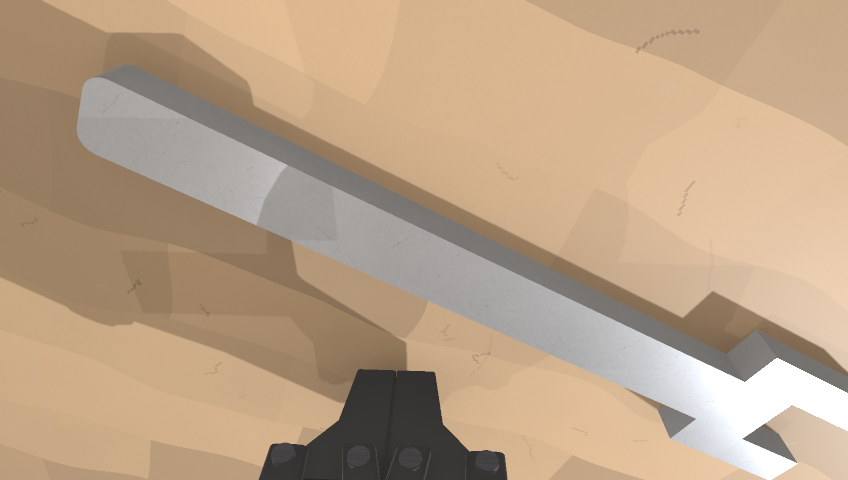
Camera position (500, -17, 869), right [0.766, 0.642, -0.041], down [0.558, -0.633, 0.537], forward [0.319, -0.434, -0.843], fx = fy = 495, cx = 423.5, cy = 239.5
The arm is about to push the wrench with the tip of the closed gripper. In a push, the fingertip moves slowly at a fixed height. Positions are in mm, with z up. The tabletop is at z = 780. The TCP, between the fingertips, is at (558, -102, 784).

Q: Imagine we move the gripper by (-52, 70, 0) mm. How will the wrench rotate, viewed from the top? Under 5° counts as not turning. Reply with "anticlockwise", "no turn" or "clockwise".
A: clockwise

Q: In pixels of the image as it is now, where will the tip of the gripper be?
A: (411, 42)

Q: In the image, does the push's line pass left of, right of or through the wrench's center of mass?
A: Left of it
